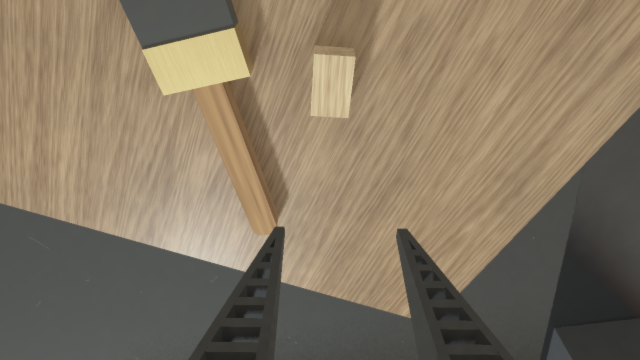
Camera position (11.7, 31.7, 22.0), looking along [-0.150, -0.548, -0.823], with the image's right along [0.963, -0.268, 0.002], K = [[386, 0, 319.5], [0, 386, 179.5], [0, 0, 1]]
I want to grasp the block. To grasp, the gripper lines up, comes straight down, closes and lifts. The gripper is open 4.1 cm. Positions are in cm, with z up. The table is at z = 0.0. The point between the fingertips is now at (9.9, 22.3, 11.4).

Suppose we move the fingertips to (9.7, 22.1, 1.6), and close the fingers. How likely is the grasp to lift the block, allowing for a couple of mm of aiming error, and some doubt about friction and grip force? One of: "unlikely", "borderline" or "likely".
borderline

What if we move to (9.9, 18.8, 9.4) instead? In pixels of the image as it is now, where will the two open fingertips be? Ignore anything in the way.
(312, 254) and (401, 256)

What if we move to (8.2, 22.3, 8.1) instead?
(253, 187) and (346, 189)
